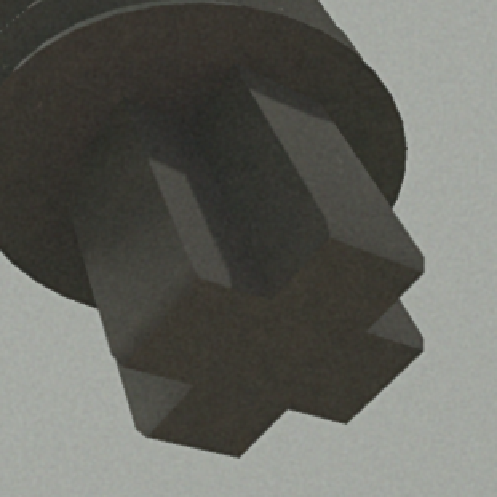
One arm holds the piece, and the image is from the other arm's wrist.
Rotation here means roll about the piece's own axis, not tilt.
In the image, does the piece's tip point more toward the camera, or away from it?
toward
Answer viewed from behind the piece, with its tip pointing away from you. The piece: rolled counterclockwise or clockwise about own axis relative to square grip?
clockwise
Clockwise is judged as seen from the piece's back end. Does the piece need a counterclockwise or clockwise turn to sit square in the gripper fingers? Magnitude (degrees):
13° counterclockwise
